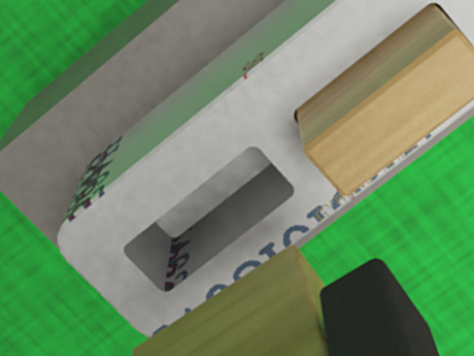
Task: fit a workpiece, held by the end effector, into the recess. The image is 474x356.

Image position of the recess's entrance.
(208, 220)
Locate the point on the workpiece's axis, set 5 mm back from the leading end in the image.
(233, 337)
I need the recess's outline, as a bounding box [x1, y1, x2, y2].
[119, 142, 298, 295]
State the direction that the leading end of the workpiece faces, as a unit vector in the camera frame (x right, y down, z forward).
[-0.09, -0.22, 0.97]
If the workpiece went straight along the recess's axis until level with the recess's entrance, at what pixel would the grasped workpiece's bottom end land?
(232, 246)
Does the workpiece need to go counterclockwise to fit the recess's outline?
Yes
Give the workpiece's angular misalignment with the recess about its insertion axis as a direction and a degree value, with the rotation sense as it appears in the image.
clockwise 6 deg
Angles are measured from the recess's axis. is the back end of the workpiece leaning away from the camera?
no
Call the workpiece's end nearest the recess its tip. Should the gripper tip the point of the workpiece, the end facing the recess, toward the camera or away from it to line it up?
Toward the camera
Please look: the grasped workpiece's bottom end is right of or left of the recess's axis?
right
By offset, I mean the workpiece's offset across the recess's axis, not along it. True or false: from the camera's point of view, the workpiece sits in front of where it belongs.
False
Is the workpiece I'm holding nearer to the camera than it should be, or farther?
It's farther than it should be.
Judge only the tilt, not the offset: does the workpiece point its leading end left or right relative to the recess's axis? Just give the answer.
left
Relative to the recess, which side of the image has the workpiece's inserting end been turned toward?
Left
